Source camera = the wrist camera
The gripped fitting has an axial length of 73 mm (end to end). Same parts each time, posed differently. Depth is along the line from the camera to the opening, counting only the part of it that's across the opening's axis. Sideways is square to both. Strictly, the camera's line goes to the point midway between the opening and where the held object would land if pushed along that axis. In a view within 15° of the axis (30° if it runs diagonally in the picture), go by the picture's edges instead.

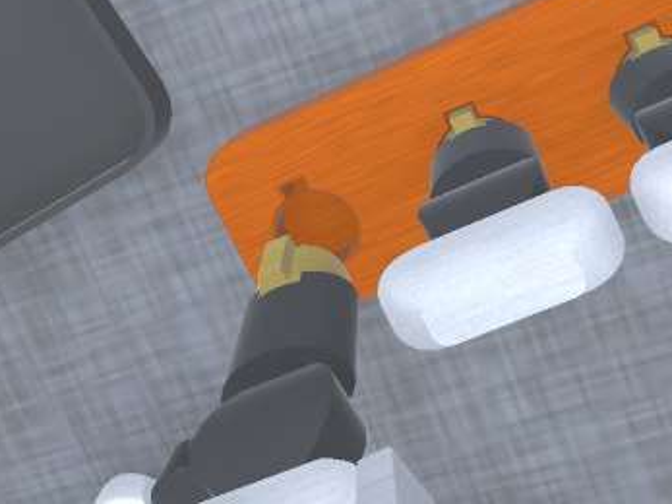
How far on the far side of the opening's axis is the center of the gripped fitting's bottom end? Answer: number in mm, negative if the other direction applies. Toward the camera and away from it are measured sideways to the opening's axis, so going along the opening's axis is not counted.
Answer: 2
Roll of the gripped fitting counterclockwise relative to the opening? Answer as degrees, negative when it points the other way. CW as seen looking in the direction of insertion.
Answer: -1
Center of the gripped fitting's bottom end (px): (305, 281)

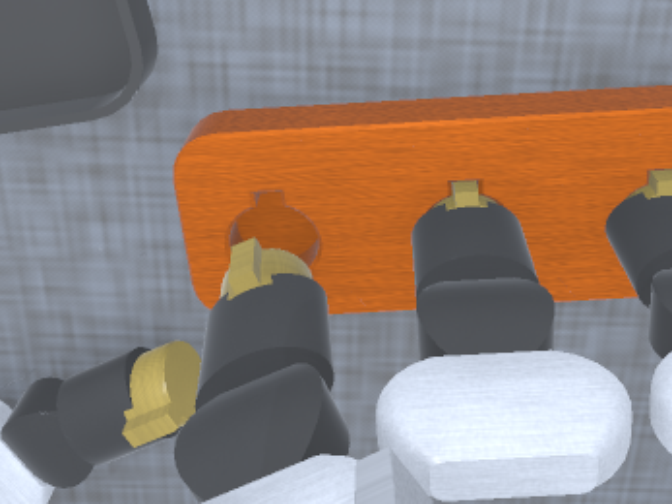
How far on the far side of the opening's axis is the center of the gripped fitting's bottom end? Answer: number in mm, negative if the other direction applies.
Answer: 3
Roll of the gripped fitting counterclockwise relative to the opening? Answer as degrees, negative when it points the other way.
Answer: 17
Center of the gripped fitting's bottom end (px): (268, 285)

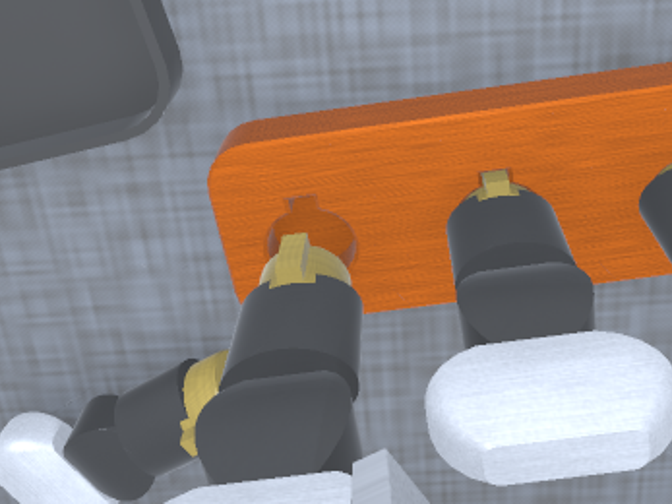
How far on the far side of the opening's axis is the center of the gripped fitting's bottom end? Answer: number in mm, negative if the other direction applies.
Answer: 0
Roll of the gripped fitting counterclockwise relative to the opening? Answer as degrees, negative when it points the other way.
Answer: 0
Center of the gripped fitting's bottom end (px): (306, 281)

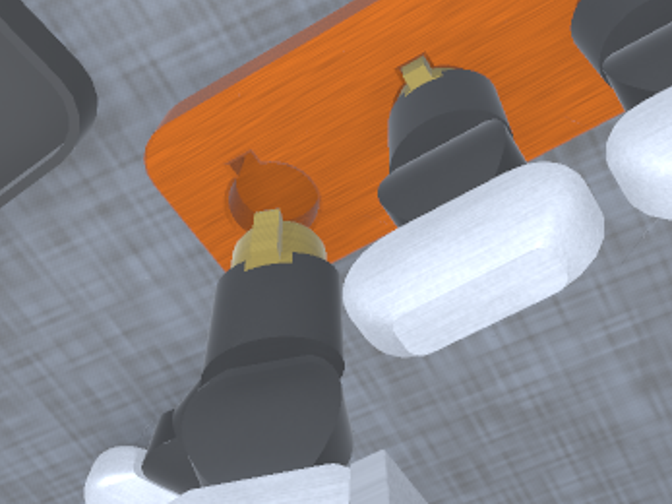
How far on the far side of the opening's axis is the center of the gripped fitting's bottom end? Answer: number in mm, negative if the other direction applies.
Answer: 4
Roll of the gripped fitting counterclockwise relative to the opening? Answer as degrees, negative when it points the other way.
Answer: -23
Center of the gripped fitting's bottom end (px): (279, 254)

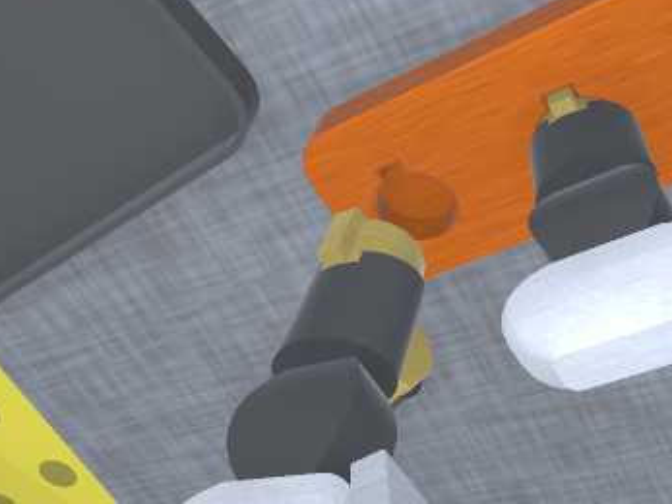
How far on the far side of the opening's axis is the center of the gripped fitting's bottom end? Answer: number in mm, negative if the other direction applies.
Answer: -8
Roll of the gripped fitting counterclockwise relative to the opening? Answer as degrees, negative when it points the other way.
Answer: 0
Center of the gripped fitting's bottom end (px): (380, 253)

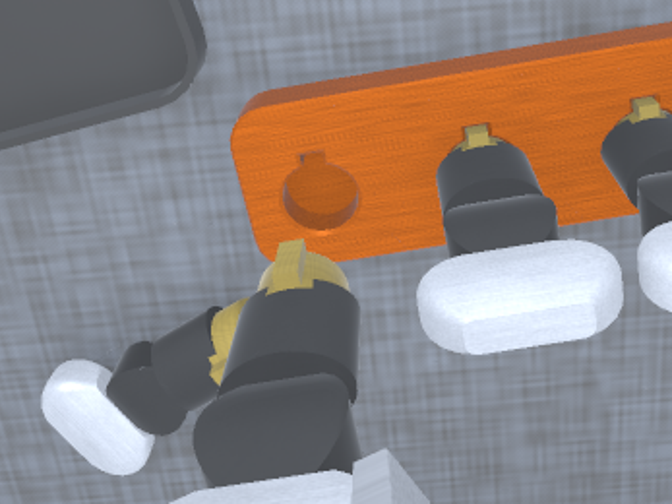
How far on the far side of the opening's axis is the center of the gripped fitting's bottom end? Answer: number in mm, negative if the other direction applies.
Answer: 0
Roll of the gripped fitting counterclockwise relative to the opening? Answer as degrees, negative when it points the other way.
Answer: 0
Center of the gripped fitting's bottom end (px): (304, 288)

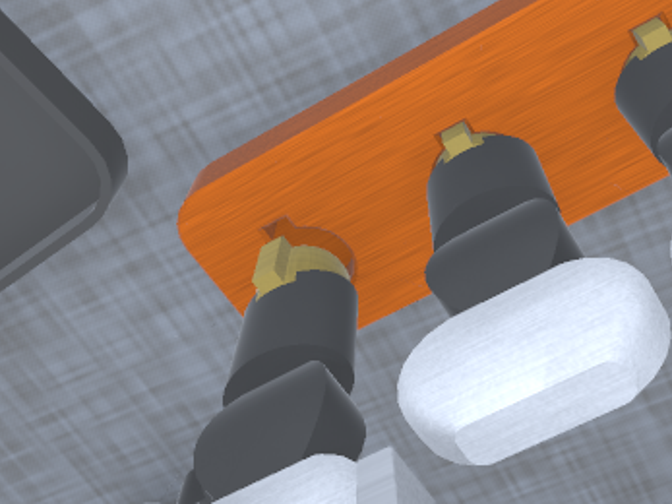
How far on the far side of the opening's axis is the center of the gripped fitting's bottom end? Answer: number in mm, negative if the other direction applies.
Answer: 0
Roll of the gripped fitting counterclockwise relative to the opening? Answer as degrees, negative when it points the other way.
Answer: 0
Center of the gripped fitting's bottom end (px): (305, 281)

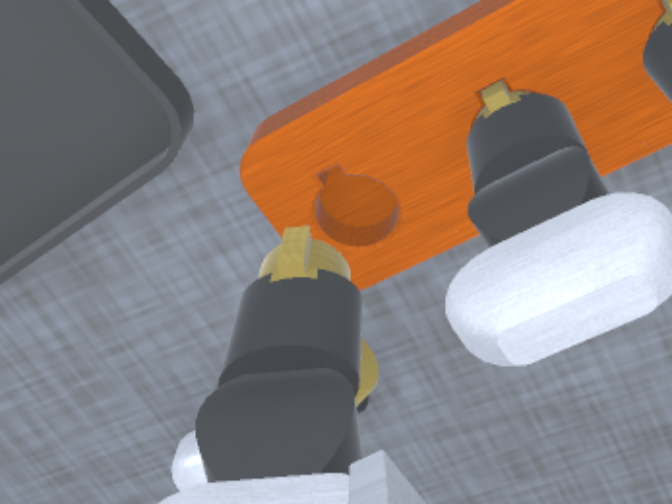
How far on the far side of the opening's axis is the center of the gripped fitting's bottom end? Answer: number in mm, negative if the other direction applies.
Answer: 2
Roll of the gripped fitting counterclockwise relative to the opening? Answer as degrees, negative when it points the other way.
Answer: -26
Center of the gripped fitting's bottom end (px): (305, 274)
